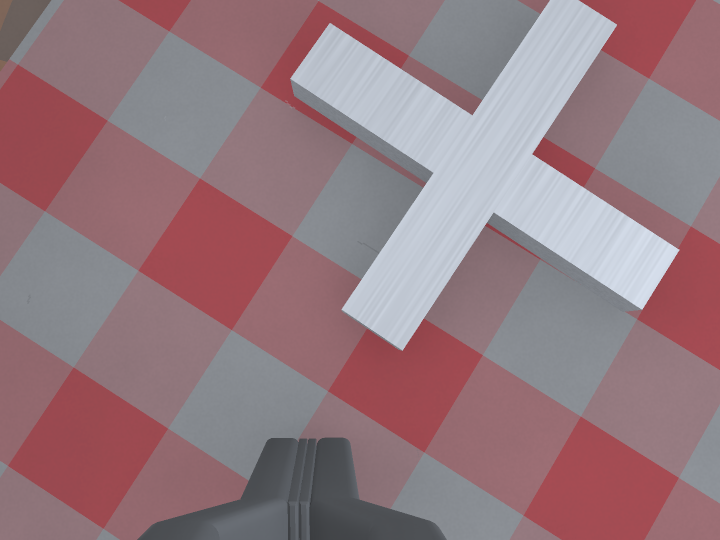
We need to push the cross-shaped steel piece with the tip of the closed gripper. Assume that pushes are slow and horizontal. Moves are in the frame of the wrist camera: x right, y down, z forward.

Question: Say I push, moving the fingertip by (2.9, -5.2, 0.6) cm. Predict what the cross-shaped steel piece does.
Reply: It slides along with almost no turn.

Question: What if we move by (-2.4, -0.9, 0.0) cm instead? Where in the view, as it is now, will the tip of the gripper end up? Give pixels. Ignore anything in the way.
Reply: (205, 444)
